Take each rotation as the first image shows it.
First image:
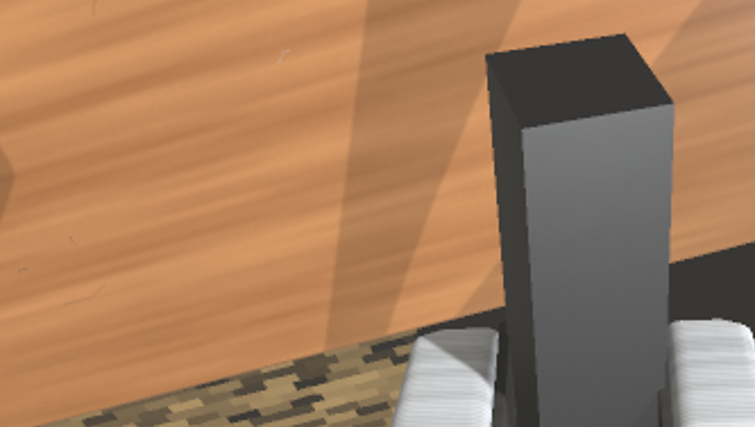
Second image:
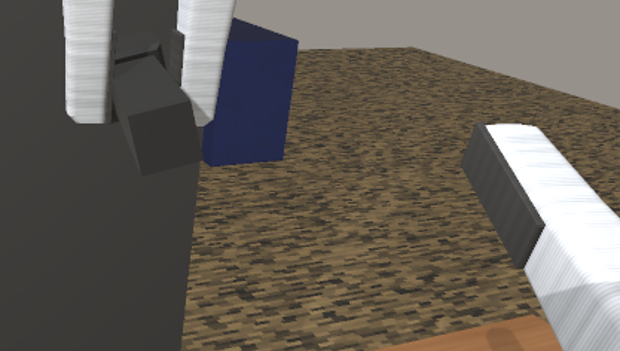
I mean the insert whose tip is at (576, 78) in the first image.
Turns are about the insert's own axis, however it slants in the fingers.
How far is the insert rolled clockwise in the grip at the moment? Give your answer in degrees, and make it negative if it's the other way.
-17
